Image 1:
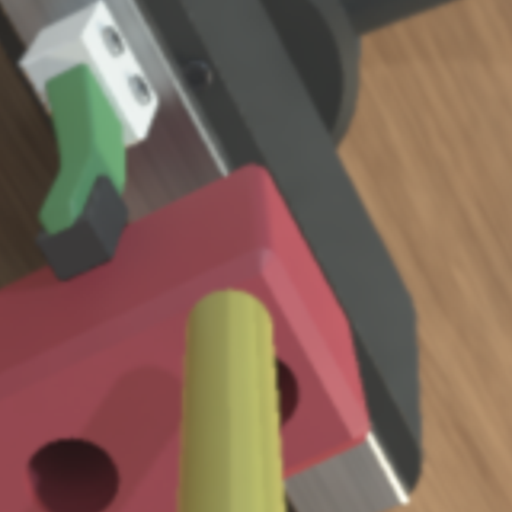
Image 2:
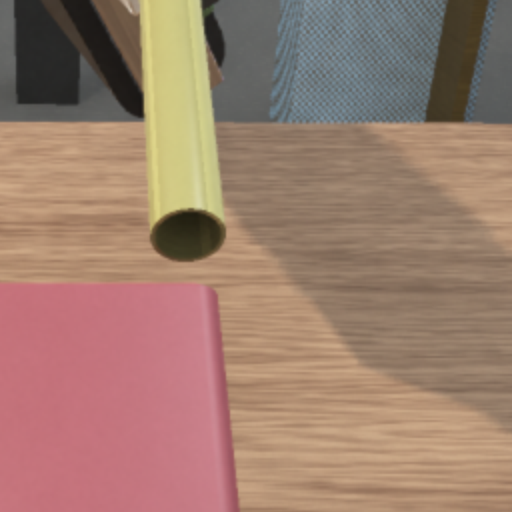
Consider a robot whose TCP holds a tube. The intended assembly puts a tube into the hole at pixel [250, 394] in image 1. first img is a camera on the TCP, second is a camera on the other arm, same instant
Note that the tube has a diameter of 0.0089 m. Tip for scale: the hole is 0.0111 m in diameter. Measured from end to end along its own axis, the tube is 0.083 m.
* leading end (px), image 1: (228, 329)
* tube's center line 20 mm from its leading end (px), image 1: (229, 417)
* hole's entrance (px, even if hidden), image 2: (78, 328)
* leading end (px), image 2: (188, 236)
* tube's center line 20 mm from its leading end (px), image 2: (179, 125)
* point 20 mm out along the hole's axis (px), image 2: (79, 204)
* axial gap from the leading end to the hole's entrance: 11.1 mm
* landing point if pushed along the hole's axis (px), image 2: (194, 308)
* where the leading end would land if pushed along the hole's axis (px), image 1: (227, 289)

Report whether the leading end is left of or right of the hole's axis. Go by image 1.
left

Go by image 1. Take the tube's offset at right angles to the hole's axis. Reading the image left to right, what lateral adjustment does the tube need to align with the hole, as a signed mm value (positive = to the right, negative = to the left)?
+2.0 mm

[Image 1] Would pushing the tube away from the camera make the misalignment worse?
No

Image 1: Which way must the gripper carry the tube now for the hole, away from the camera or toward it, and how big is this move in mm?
Away from the camera, 13.2 mm.

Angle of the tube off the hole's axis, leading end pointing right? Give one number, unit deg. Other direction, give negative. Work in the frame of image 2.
0
